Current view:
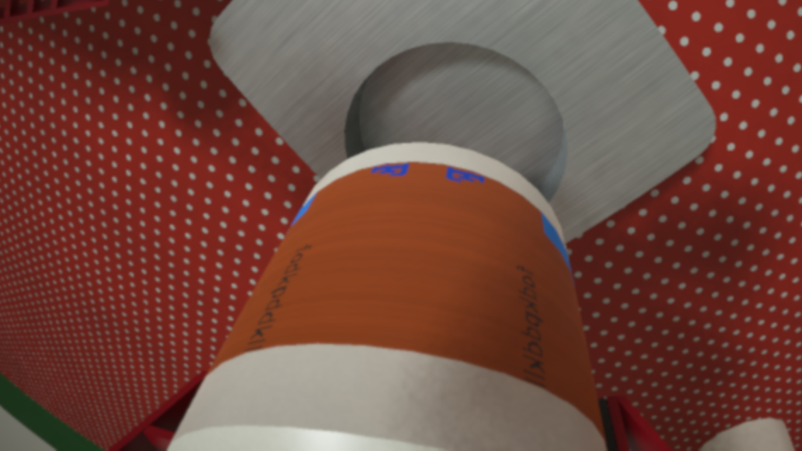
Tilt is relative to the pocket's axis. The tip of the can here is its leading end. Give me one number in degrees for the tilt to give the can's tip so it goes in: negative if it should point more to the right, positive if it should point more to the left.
-3°

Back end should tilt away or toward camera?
away

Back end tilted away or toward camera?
toward

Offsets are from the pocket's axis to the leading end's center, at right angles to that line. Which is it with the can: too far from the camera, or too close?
Too far from the camera, 5 mm.

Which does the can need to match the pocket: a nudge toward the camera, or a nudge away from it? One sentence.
It needs a nudge toward the camera.
